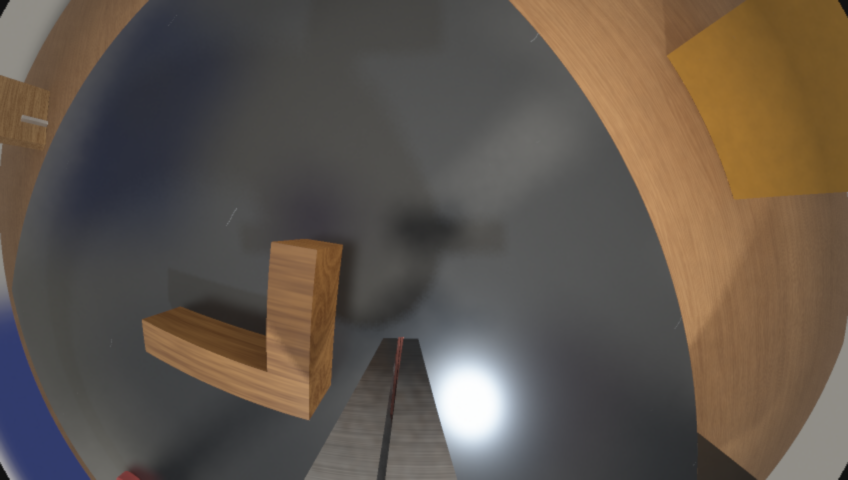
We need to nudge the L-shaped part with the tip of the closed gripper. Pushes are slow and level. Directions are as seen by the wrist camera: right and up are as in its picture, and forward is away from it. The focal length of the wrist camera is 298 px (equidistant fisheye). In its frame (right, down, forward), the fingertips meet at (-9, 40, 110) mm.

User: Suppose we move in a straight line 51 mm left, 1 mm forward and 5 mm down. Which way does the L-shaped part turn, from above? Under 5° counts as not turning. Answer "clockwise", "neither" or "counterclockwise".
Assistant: neither

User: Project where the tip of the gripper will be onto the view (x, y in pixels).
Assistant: (283, 348)
